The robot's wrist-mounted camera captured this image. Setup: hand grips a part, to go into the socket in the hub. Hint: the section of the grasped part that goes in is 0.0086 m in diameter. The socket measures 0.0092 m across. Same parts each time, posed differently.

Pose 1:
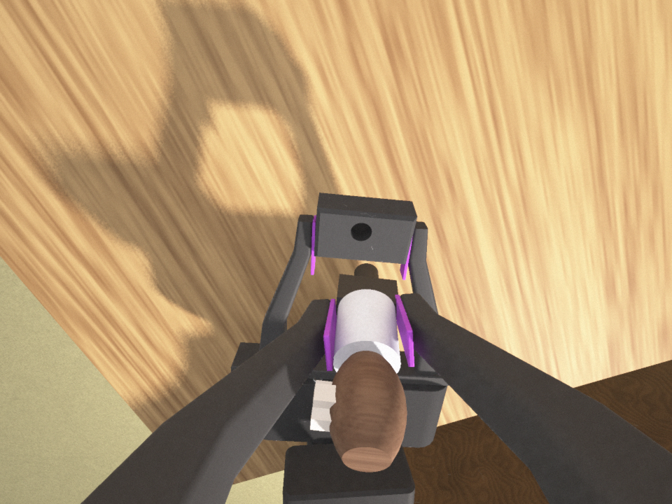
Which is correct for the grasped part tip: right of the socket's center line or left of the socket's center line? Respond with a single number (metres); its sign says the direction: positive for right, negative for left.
0.001

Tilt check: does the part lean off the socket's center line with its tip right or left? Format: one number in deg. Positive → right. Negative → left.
2

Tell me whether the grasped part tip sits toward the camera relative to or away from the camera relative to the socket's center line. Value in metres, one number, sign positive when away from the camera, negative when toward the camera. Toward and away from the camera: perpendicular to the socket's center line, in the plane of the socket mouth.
-0.001
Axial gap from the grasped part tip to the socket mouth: 0.030 m

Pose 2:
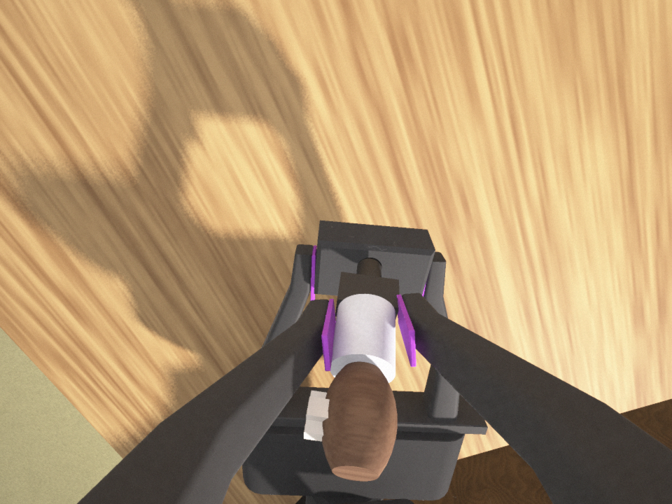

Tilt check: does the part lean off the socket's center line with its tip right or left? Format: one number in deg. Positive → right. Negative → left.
7

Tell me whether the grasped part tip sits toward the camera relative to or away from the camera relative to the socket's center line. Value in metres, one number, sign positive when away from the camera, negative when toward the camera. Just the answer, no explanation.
-0.003
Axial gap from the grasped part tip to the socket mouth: 0.004 m

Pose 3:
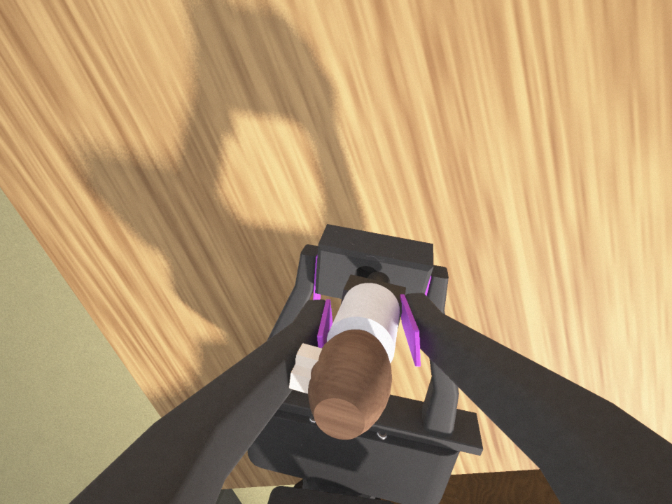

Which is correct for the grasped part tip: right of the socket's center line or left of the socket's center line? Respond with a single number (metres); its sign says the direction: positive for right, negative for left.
0.005

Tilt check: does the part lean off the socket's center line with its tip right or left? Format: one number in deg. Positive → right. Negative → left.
3

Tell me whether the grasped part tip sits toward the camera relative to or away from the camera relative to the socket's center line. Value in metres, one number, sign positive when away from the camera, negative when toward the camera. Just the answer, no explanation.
-0.001
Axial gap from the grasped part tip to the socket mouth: 0.003 m

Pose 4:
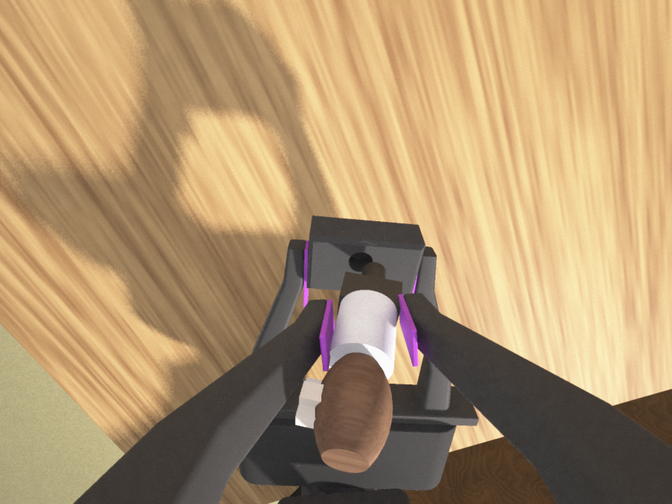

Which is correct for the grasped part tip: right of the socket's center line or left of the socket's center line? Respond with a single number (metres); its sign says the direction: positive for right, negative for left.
0.005

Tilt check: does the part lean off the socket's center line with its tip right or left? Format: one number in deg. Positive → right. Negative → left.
10

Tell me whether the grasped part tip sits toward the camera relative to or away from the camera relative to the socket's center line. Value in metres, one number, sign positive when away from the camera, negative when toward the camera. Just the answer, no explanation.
0.000
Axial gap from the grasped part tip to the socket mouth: 0.006 m

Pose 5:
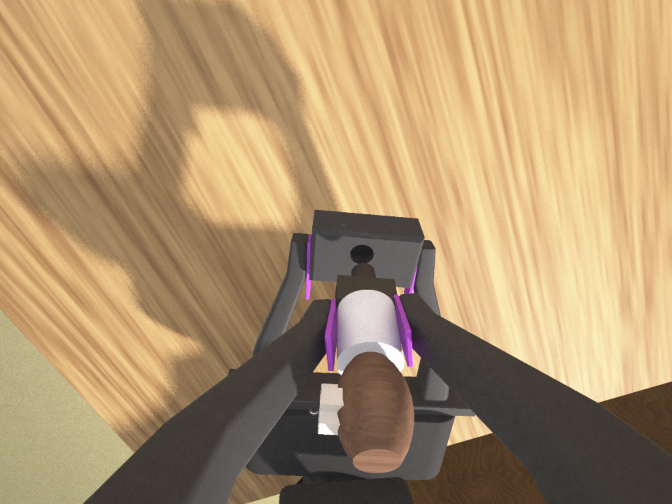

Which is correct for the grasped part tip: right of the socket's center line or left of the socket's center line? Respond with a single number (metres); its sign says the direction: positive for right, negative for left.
0.000

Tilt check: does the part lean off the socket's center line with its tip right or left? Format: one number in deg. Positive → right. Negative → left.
0

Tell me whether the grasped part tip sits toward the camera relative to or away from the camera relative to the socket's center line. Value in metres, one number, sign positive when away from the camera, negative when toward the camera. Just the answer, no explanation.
0.000
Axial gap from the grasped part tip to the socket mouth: 0.011 m

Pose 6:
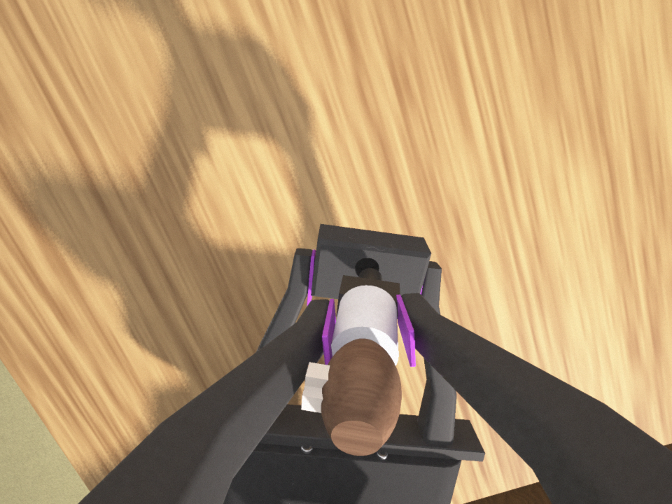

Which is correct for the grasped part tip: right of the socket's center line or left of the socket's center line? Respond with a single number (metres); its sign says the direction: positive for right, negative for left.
0.001

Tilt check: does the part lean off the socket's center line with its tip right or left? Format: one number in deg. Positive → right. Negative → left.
6

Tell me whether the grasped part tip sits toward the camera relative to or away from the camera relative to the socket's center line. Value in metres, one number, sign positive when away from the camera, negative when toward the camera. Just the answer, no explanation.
0.001
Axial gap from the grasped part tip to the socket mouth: 0.005 m

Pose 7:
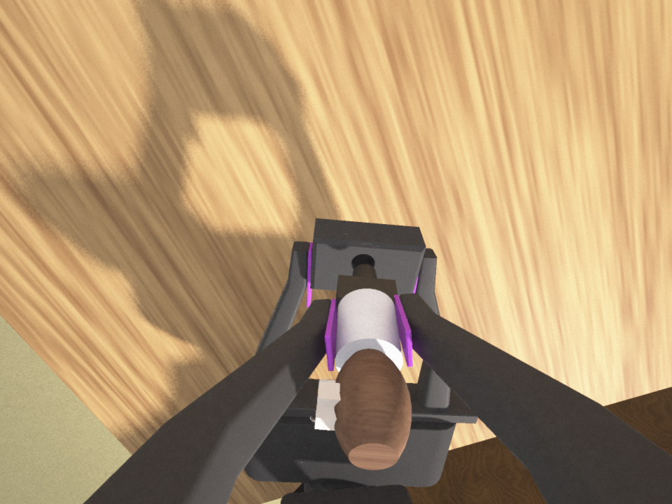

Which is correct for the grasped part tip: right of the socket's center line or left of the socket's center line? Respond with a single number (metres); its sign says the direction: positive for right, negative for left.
0.000

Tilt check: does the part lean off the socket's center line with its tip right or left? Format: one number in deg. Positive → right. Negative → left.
1

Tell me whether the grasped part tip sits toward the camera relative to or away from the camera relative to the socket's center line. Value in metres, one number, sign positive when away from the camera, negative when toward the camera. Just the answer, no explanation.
-0.002
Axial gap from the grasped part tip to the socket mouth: 0.009 m
